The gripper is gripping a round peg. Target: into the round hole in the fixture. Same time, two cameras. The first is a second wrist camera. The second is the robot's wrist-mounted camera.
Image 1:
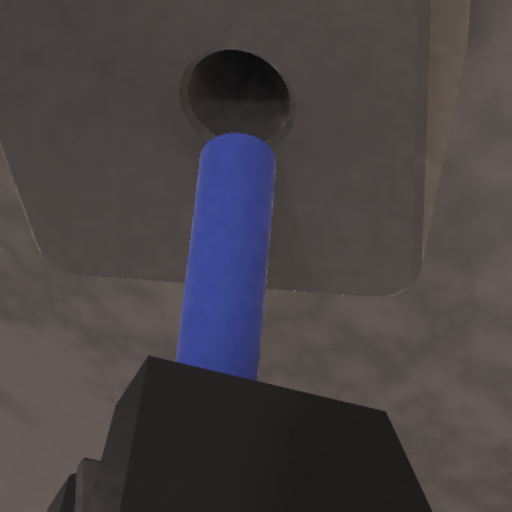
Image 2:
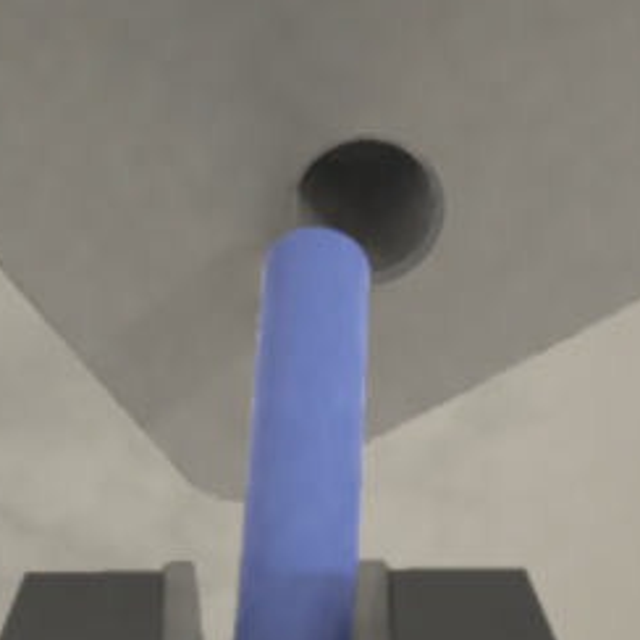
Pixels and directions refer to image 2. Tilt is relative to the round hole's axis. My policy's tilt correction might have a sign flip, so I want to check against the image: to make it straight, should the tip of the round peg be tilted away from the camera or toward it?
The tip should be tilted away from the camera.
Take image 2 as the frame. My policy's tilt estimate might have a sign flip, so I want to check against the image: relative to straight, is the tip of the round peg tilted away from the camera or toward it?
The tip is tilted toward the camera.
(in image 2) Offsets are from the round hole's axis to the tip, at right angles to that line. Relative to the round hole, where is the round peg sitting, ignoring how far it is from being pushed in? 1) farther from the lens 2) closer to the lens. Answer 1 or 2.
1
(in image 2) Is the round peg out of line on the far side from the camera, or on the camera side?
On the far side from the camera, 2 mm.
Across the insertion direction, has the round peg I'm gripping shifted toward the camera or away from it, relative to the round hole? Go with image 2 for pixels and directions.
It has shifted away from the camera.
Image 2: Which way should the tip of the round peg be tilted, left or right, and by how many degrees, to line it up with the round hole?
Left, 4.5 degrees
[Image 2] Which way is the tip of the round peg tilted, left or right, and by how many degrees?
Right, 4.5 degrees
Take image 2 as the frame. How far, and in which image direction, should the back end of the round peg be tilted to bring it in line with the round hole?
4.5° to the right
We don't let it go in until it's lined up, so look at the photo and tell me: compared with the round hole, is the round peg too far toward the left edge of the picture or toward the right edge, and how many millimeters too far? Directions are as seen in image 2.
Toward the left edge, 3 mm
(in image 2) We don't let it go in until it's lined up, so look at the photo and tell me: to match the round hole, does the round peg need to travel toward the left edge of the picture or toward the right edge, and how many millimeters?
Toward the right edge, 3 mm
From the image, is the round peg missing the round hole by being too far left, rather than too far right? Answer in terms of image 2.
Yes
